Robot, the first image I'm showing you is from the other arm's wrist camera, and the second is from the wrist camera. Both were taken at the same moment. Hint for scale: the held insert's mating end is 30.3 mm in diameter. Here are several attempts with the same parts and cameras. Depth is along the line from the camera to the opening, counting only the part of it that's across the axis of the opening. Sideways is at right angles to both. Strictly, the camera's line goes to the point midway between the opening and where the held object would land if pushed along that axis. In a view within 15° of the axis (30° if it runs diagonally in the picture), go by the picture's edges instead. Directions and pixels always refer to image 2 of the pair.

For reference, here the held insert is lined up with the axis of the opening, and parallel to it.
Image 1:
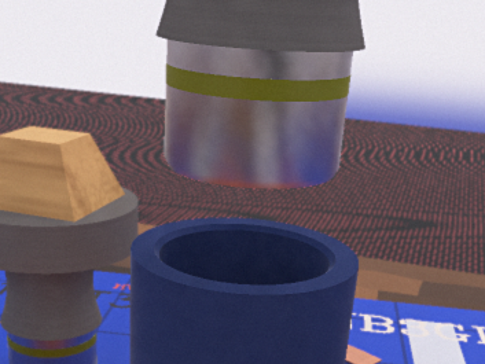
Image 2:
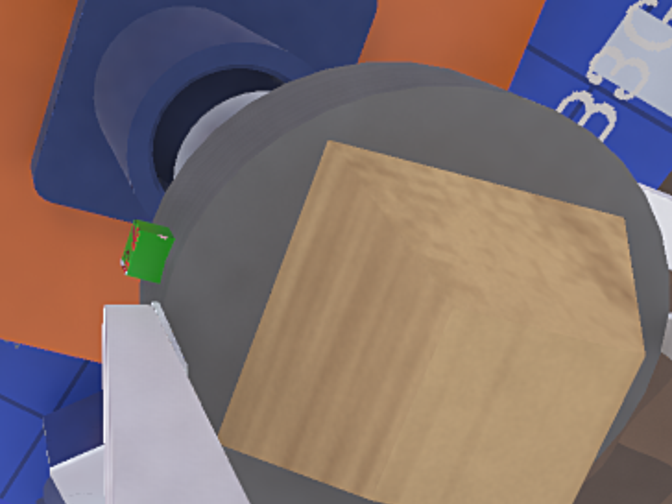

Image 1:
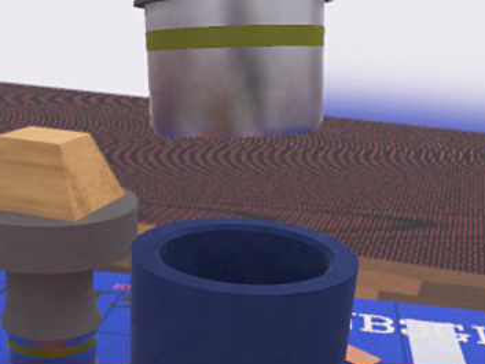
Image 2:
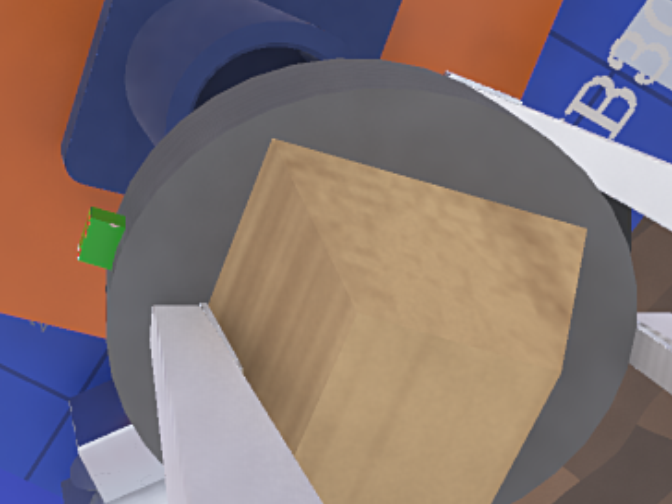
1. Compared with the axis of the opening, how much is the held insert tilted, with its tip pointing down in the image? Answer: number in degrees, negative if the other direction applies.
-2
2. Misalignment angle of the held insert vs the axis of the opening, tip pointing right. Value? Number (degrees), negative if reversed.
7

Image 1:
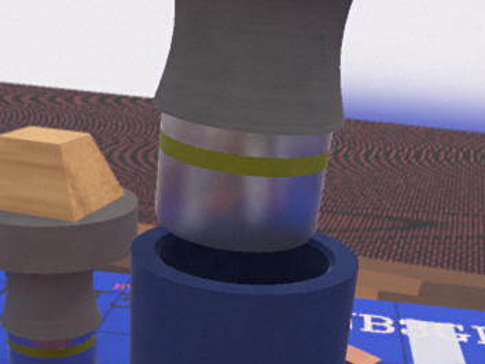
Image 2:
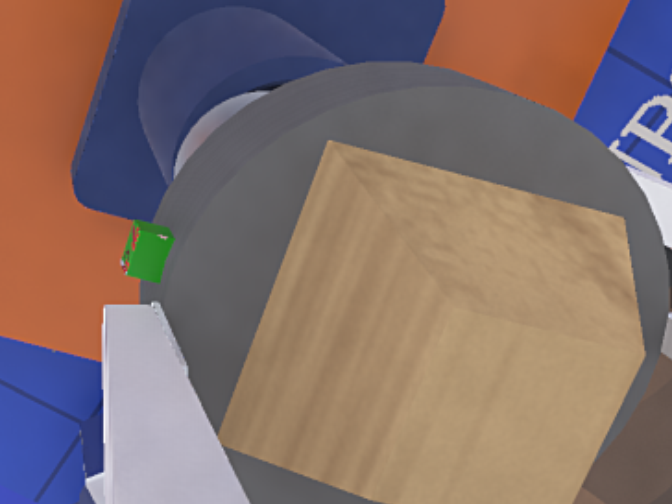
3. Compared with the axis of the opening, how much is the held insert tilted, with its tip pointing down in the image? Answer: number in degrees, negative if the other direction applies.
2
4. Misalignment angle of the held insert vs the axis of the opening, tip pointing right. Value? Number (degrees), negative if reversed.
-3

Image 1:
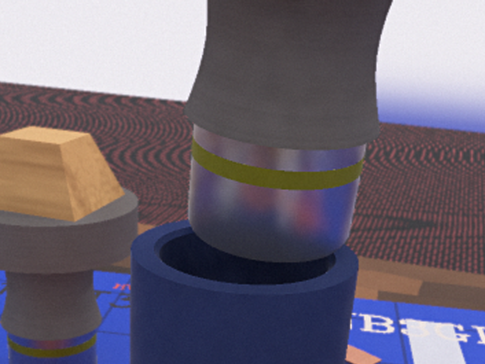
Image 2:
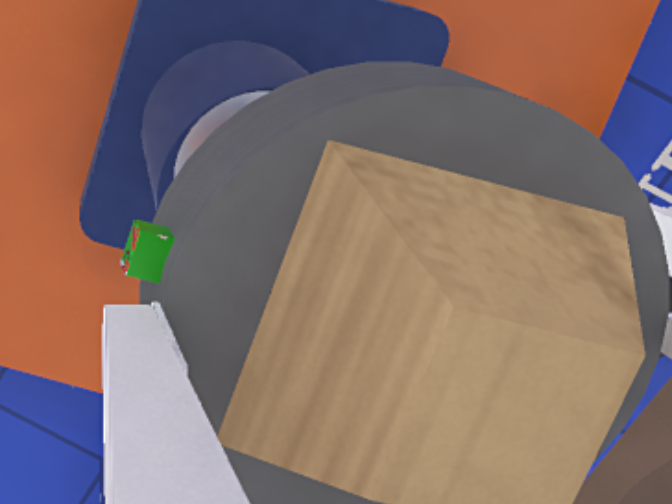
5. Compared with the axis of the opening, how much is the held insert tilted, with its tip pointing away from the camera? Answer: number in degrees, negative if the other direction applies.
-4
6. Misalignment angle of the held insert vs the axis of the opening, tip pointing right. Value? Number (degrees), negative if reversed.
-5

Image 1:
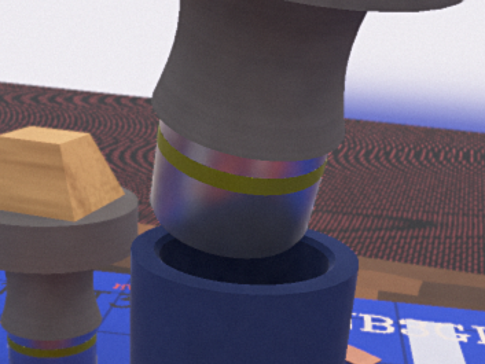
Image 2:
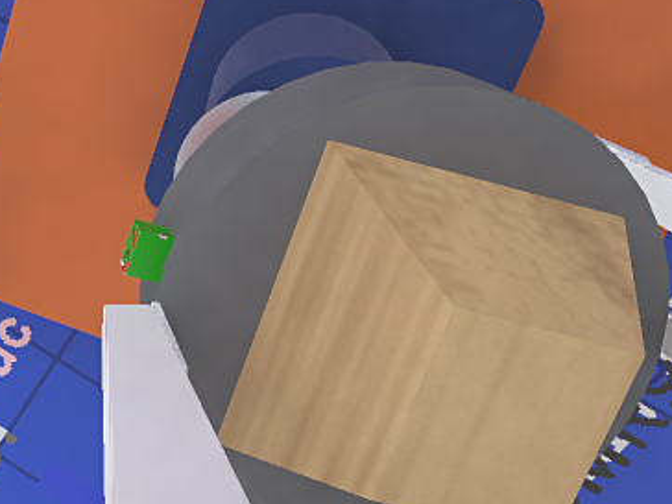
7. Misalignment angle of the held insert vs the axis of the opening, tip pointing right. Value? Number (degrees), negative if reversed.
-16

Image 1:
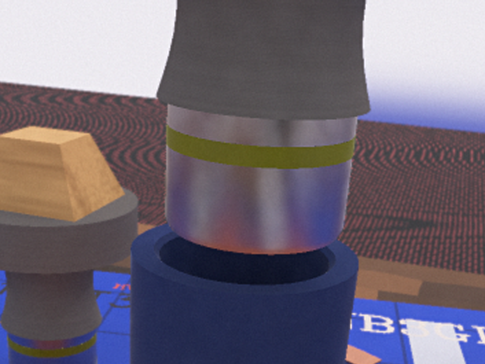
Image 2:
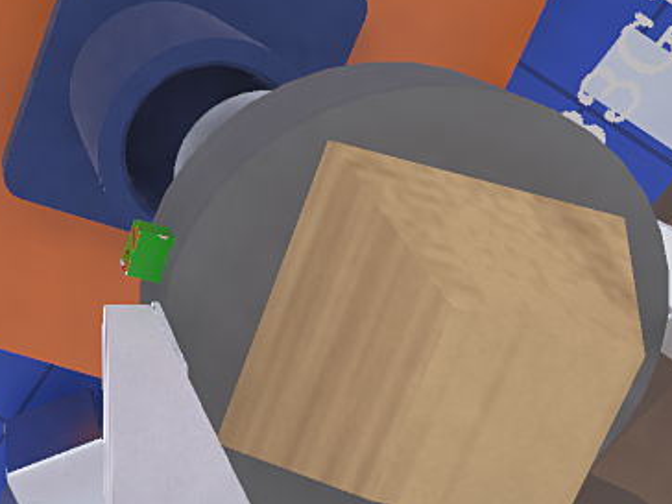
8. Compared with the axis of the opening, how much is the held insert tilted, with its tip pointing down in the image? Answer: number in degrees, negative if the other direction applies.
0
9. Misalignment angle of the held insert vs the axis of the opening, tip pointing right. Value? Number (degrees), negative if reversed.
0
